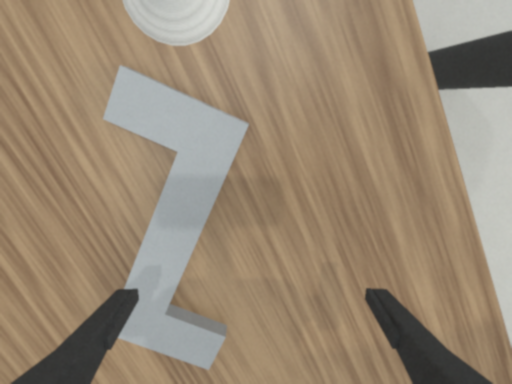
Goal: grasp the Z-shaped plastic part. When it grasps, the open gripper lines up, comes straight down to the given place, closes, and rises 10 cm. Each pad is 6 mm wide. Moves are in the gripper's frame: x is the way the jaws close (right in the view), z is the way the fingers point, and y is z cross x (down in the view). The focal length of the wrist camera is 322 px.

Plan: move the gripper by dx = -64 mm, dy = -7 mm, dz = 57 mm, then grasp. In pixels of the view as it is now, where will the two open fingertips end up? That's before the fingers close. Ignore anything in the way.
[60, 227] and [224, 227]

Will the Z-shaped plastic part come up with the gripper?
Yes
